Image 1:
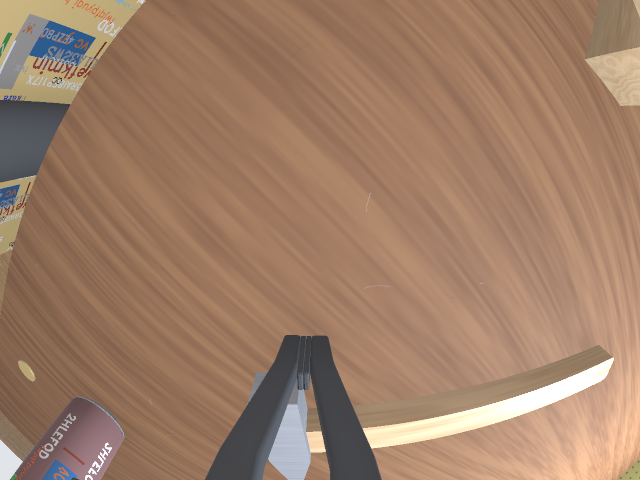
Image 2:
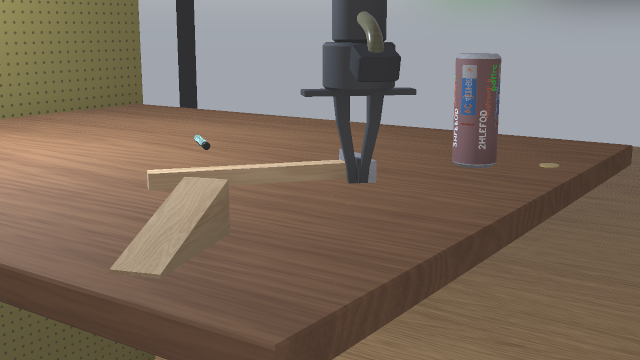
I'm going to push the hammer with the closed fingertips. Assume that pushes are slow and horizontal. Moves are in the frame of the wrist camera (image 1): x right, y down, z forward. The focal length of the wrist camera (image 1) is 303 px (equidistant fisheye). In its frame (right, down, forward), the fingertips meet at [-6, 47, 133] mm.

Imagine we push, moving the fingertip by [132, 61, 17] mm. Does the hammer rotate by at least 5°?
Yes
